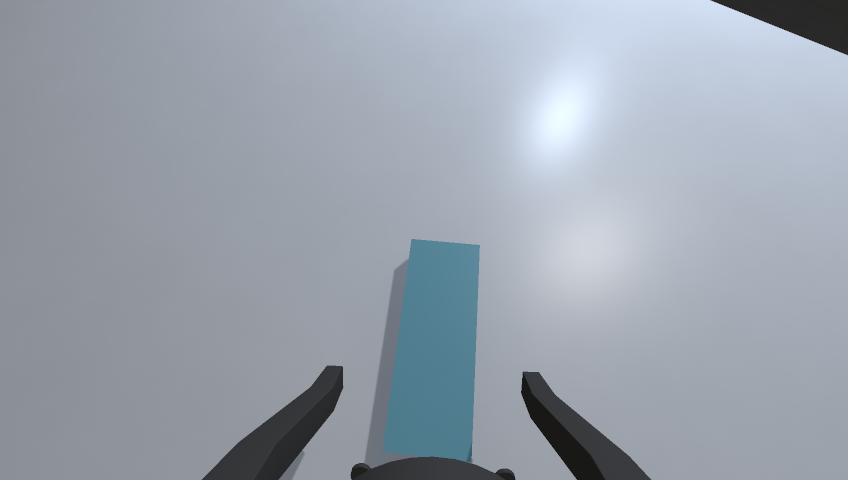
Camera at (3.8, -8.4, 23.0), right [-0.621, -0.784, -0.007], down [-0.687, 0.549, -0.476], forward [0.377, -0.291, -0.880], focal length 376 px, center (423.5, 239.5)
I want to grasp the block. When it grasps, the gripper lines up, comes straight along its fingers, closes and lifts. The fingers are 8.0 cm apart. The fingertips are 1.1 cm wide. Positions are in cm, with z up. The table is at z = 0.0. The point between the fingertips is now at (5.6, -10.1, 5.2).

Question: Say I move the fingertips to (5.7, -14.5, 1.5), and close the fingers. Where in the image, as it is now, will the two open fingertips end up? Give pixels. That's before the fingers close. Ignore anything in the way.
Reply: (419, 334) and (560, 338)

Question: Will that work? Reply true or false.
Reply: false
